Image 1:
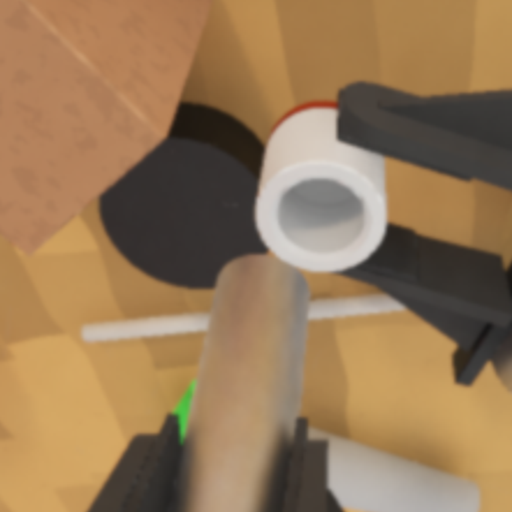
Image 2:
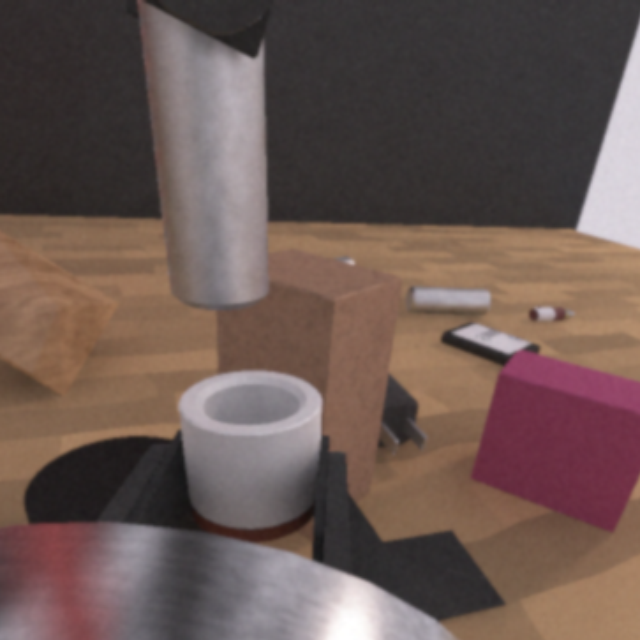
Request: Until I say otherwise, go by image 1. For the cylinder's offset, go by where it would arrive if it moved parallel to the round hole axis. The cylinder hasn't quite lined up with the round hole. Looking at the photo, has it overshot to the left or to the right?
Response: It has overshot to the left.
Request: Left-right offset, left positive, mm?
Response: 10 mm
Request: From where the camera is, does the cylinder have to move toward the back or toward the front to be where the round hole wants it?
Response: front
